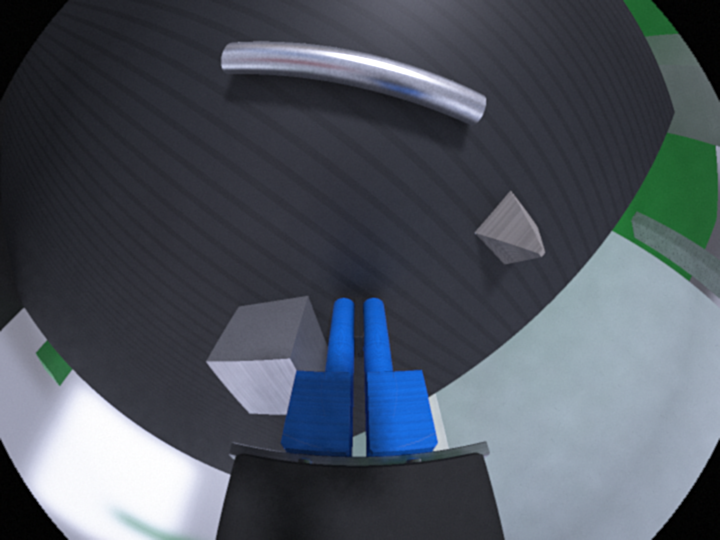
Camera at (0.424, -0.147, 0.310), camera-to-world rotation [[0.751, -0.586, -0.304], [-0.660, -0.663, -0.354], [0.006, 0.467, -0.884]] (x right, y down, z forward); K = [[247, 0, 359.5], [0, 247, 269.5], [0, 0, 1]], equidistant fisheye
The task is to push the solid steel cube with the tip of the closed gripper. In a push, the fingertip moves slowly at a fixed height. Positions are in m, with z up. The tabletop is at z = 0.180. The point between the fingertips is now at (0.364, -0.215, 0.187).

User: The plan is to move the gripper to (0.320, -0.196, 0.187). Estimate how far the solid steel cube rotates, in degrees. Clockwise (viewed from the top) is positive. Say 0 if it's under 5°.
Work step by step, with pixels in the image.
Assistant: The push goes from (358, 307) to (290, 324).
In the image, it goes mostly left.
The center of mass is at (276, 358). Projected to the push's height, it's at (282, 338).
The push's line passes above the center of mass.
Pushing left, above the center of mass, turns it counterclockwise.
Answer: -30

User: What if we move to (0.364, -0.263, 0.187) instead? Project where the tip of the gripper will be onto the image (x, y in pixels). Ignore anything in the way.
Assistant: (402, 346)
